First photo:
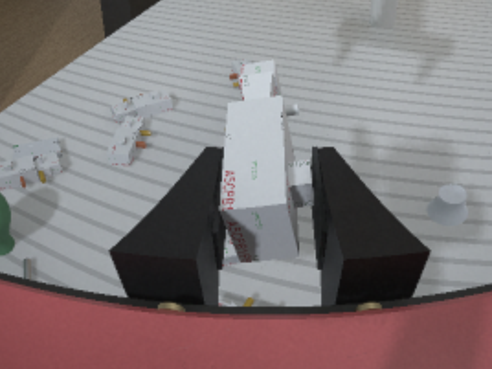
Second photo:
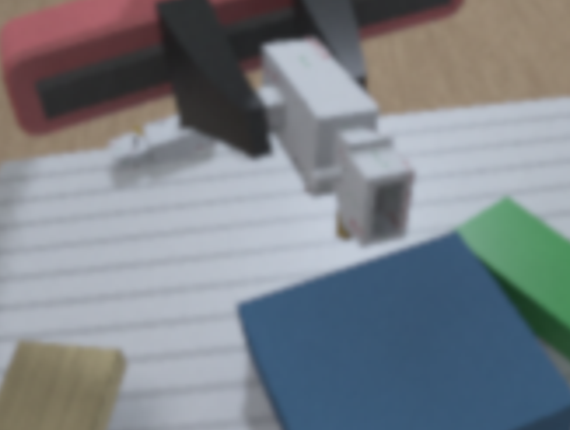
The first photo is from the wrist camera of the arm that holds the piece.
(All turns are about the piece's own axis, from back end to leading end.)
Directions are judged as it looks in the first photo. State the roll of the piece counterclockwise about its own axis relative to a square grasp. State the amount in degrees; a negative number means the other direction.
10
